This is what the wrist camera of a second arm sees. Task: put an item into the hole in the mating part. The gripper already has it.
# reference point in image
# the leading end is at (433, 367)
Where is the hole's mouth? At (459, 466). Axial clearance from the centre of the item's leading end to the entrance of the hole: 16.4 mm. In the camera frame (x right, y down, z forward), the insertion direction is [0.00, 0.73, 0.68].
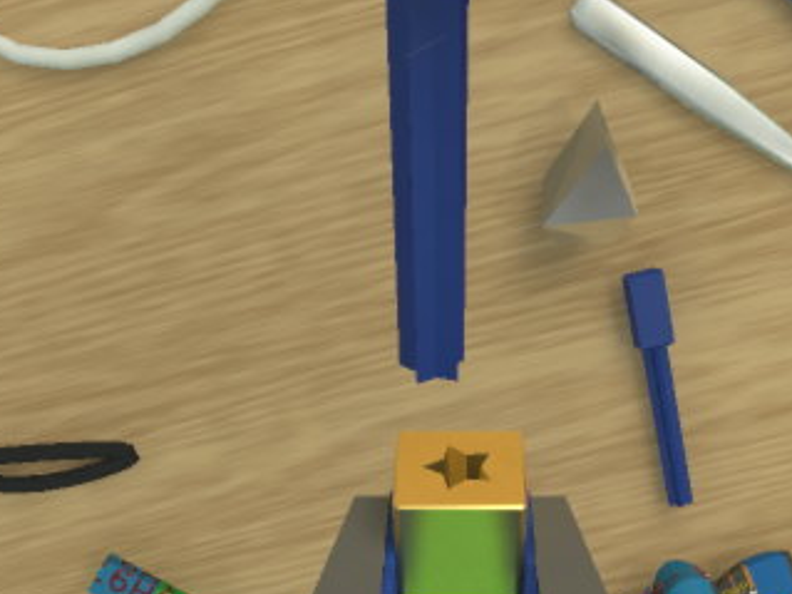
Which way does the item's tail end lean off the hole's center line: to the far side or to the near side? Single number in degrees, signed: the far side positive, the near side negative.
0
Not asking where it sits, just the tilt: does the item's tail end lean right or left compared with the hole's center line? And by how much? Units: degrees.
0°
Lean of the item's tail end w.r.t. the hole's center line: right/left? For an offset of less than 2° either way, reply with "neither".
neither
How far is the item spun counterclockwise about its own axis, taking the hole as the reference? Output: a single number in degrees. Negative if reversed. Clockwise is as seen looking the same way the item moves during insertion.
-9
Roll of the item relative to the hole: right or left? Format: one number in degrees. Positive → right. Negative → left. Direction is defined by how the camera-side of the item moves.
-9
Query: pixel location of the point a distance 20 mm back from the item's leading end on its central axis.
(431, 231)
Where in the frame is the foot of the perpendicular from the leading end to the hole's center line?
(459, 372)
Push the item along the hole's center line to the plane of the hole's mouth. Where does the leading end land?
(435, 461)
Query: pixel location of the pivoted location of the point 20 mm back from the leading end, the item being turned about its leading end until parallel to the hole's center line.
(430, 231)
